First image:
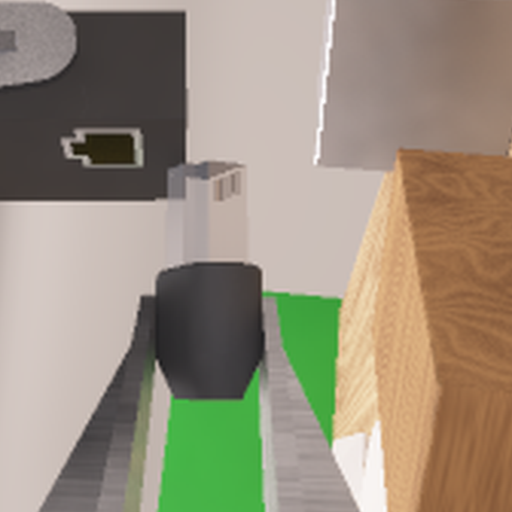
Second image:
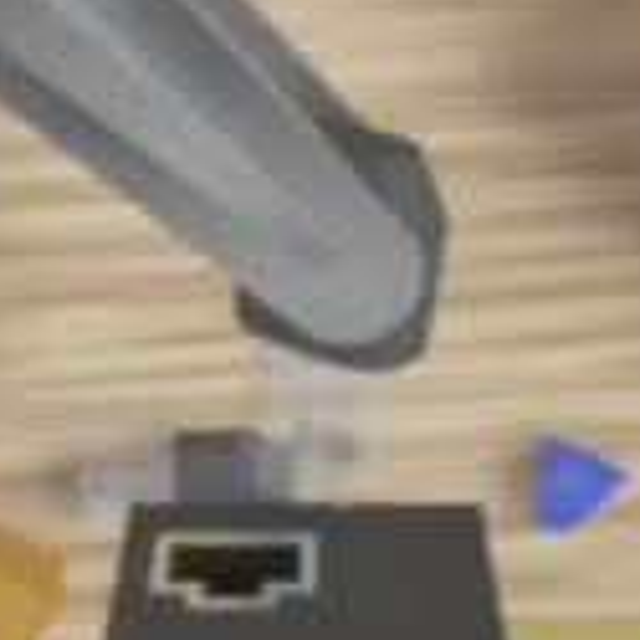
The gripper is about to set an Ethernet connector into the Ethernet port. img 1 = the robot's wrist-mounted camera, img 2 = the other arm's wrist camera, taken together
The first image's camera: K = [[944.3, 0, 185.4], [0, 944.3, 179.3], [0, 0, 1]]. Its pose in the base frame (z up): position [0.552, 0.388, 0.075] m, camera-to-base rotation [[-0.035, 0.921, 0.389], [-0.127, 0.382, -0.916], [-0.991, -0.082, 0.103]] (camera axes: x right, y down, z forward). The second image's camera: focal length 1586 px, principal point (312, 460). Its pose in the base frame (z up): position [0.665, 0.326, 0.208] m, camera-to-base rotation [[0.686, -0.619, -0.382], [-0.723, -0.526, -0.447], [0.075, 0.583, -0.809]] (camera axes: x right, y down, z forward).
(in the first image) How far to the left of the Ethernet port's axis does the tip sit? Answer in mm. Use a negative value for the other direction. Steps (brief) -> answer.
Tip at (207, 170), Ethernet port at (110, 148)
Gap along the axis ≈ 0.9 mm
Pushed straight in, it lands at (207, 164)
Its miss has a component of 96.4 px right
Scale that way ≈ 6.81 px/mm
Offset = 96.4 / 6.81 = 14.2 mm
So: -14.2

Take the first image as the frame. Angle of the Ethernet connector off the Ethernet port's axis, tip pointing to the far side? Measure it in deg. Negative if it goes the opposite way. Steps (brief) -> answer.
If it were straight, the Ethernet connector would be seen about 69° from end-on
It's seen about 76° from end-on
Its tail end leans 76 - 69 = 7° to the far side, so its tip points to the near side
So: -7

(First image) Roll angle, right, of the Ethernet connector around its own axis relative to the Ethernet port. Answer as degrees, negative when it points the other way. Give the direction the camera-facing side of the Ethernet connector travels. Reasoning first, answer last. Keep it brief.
Across its tip, its midline runs from (181, 166) to (232, 173)
Matched to the Ethernet port, that would run from (178, 169) to (236, 170)
So it's rolled about 29° right
So: 29

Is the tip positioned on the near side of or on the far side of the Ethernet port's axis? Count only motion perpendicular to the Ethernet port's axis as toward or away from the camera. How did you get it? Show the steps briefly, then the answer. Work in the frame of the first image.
The first image: tip at (207, 170), Ethernet port at (110, 148)
The second image: tip at (308, 476), Ethernet port at (234, 563)
Let g be the gap along the axis, d the offset away from the first image's camera, and s the offset to the right in the first image
s ≈ 14.2 mm
In the first image it looks 2.9 mm out along the axis: 0.93 g + 0.38 d - 0.02 s = 2.9
In the second image it looks 7.2 mm across the axis (right is positive): 1.0 d + 0.08 s = 7.2
Solving: g = 0.9 mm, d = 6.1 mm
So: Far side
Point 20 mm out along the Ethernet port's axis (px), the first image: (107, 284)
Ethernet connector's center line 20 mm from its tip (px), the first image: (207, 303)
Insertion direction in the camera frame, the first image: [-0.01, -0.94, 0.35]
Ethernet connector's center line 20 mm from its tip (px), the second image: (335, 283)
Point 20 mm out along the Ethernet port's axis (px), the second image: (228, 357)
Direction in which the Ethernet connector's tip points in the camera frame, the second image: [-0.12, 0.86, 0.49]
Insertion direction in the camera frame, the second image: [0.00, 0.88, 0.48]
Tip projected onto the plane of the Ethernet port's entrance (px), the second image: (308, 484)
